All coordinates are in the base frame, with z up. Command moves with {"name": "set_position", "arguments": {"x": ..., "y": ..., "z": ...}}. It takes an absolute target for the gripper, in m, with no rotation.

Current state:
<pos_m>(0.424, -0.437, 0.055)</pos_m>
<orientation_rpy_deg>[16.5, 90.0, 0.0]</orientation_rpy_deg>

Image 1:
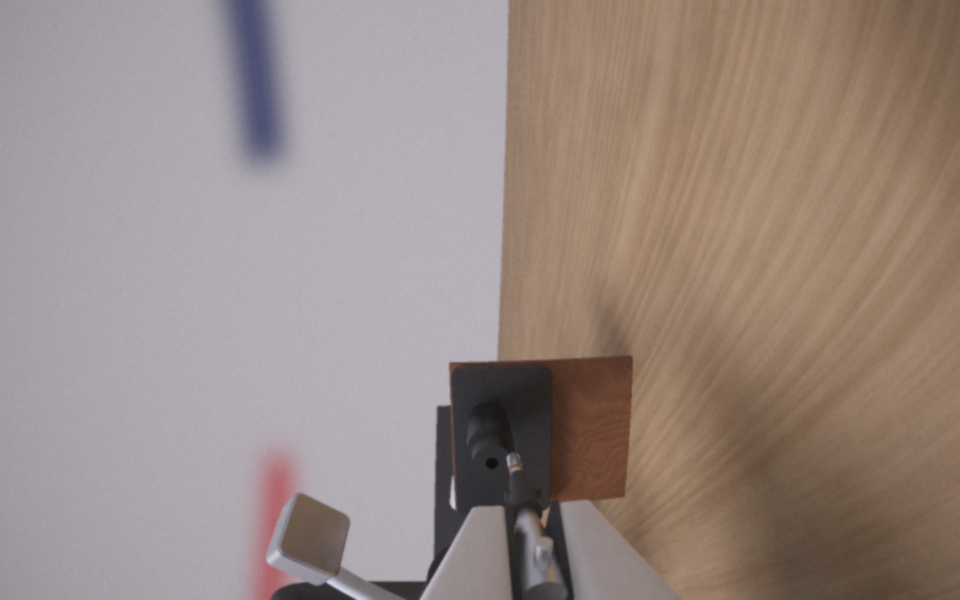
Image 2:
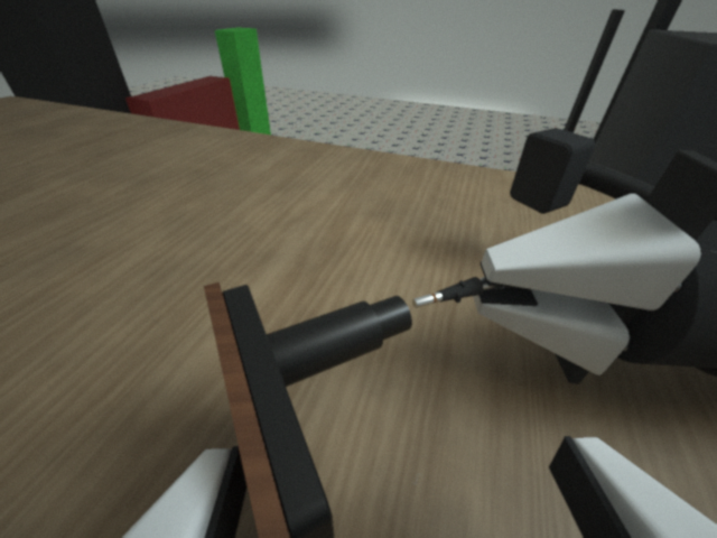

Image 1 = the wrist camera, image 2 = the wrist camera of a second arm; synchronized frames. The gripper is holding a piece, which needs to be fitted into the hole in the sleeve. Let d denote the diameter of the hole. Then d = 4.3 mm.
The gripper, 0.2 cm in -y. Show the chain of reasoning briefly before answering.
Now at (0.424, -0.437, 0.055)
Move by (0.000, -0.002, 0.000)
x: 0.424 + 0.000 = 0.424
y: -0.437 - 0.002 = -0.439
z: 0.055 + 0.000 = 0.055
Answer: {"name": "set_position", "arguments": {"x": 0.424, "y": -0.439, "z": 0.055}}
